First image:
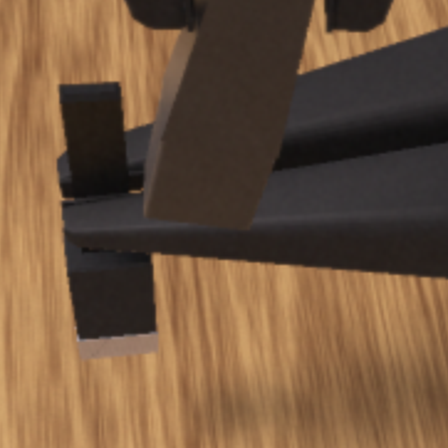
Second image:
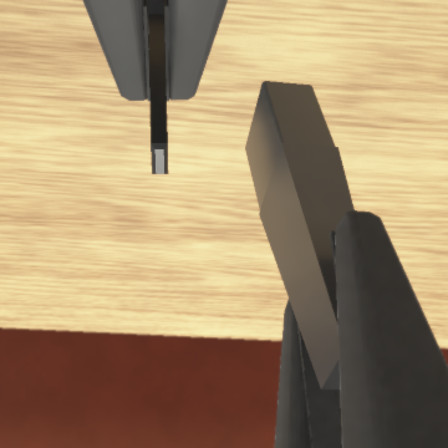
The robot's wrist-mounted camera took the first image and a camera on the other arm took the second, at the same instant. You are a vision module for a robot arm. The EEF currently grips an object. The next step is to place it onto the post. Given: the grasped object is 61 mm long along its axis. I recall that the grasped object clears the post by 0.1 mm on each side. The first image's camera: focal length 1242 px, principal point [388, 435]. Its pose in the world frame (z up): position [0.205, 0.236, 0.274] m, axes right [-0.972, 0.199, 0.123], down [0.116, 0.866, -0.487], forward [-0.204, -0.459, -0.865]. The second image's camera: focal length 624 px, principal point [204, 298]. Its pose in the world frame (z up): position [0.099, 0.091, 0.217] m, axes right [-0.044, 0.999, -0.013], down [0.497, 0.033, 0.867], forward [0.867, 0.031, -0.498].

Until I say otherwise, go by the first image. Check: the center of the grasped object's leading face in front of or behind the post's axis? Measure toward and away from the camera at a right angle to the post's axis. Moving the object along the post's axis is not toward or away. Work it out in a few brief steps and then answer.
The first image: leading end at [197, 197], post at [89, 88]
The second image: leading end at [277, 118], post at [159, 162]
Let g be the gap along the axis, d the offset away from the first image's camera, and s the offset to the right in the first image
s ≈ 15.8 mm
In the first image it looks -17.2 mm out along the axis: 0.65 g + 0.76 d - 0.04 s = -17.2
In the second image it looks 24.1 mm across the axis (right is positive): -1.0 d + 0.06 s = 24.1
Solving: g = 1.6 mm, d = -23.2 mm
Answer: in front
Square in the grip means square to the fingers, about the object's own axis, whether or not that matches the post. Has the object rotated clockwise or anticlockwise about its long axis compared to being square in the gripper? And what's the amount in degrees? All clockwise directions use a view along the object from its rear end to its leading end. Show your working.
Across its leading end, its midline runs from [143, 190] to [249, 204]
Square in the fingers, that would run from [143, 190] to [249, 204]
So it's rolled about 0°
Answer: 0°
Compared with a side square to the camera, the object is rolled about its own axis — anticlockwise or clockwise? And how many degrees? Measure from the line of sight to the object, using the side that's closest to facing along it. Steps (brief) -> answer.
Across its leading end, its midline runs from [143, 190] to [249, 204]
Square to the camera, that would run from [145, 180] to [248, 213]
So it's rolled about 13° anticlockwise
Answer: anticlockwise, 13°
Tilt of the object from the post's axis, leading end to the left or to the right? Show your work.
Leading end at [197, 197]
30 mm back along its center line: [234, 72]
If it were straight, that would be at [197, 63]
The difference has a component of 36.1 px to the right
At about 7.46 px/mm, that's 36.1 / 7.46 = 4.8 mm
Its rear end leans asin(4.8 / 30) = 9° that way, so its leading end points to the left
Answer: left
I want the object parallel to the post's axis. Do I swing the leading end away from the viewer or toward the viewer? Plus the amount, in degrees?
toward, 2°
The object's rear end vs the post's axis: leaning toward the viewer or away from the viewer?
toward
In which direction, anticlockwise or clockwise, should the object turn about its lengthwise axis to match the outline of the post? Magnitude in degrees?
anticlockwise, 8°
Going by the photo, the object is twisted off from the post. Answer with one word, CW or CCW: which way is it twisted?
CW
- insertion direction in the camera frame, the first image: [-0.14, 0.43, 0.89]
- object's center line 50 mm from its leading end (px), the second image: [336, 311]
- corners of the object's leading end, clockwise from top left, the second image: [262, 79], [313, 84], [290, 152], [244, 149]
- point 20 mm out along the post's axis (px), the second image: [161, 235]
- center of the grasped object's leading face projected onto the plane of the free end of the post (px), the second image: [276, 112]
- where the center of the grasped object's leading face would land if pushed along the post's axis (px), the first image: [197, 203]
